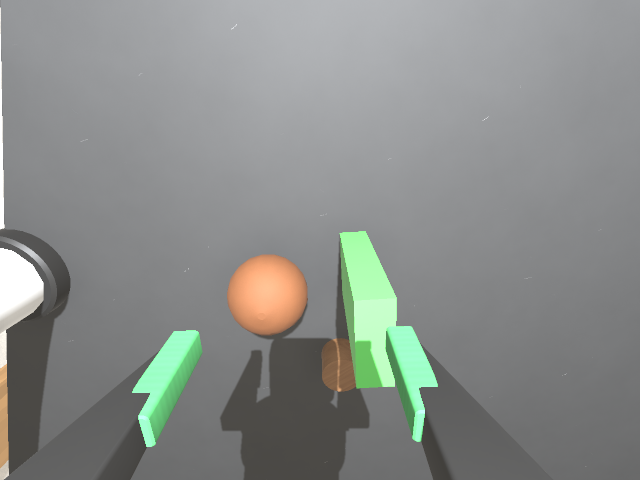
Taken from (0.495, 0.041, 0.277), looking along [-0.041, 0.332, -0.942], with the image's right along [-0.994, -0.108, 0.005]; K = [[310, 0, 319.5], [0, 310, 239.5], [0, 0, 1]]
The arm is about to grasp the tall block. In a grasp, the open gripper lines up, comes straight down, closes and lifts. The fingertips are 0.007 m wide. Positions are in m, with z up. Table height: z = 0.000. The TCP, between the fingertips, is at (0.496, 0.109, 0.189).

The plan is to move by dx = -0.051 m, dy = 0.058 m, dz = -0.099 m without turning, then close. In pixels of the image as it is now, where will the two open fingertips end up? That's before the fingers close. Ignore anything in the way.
(324, 326) and (412, 324)

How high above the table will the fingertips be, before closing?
0.090 m

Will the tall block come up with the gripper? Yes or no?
Yes

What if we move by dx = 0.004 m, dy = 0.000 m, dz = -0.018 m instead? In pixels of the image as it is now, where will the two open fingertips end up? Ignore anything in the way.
(207, 312) and (366, 309)

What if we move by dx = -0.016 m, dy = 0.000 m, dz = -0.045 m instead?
(268, 284) and (399, 281)
